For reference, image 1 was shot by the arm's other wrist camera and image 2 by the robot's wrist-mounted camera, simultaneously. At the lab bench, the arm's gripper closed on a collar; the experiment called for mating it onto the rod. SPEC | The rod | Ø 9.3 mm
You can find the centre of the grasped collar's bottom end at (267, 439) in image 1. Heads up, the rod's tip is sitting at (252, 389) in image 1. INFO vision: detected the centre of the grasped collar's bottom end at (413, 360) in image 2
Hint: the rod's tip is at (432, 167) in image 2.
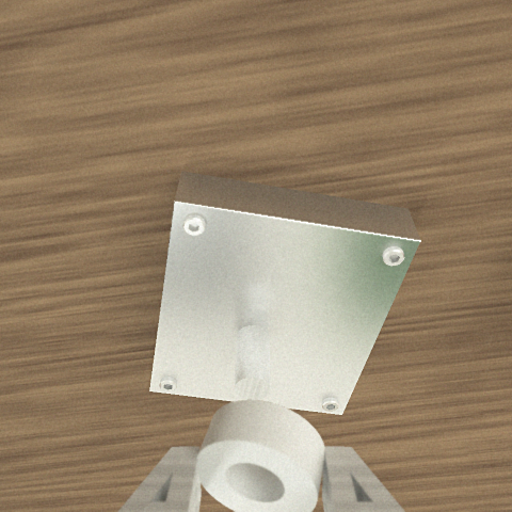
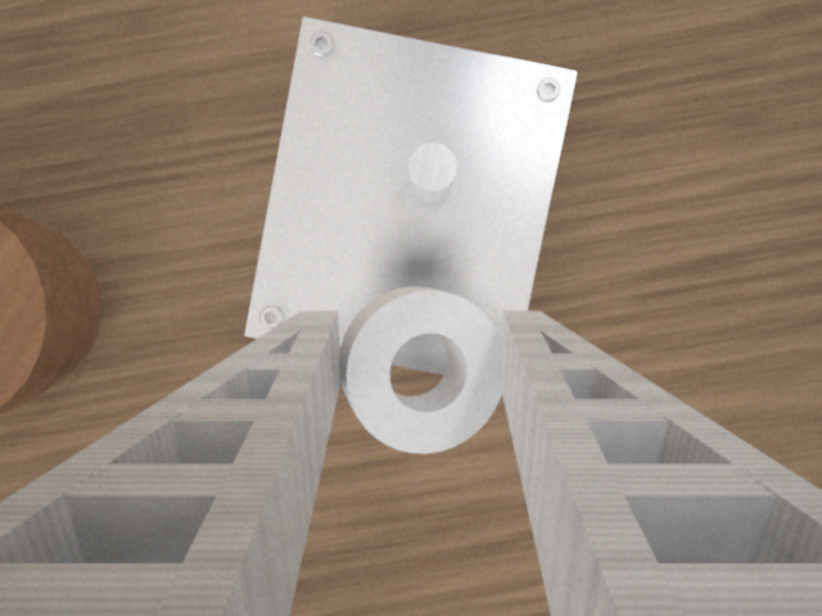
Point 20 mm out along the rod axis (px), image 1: (250, 463)
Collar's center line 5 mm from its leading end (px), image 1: (259, 466)
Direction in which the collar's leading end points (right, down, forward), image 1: [0.25, -0.49, 0.83]
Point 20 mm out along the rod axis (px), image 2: (435, 143)
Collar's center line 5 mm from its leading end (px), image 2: (422, 368)
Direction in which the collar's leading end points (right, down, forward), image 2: [-0.25, -0.10, 0.96]
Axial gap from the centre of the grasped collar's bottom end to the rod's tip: 35.0 mm
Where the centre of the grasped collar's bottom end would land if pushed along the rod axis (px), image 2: (415, 335)
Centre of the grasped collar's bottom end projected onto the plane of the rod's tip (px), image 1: (265, 296)

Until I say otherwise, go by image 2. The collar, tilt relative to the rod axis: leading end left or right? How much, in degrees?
Left, 15 degrees

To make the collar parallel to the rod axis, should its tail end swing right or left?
Left

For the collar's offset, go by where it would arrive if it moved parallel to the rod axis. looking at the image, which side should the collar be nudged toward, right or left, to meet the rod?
right

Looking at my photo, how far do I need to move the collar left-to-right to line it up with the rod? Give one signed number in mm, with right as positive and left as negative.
+3.4 mm

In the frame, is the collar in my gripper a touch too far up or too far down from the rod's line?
down

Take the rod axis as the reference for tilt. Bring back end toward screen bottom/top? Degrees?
Toward screen top, 3°

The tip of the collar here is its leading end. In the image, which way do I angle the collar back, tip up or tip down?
Tip down

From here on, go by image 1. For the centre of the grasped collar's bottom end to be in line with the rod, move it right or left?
Left

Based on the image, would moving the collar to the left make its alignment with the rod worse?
No

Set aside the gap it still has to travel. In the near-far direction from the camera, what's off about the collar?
It's too near the camera.

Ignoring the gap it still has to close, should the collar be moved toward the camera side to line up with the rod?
No
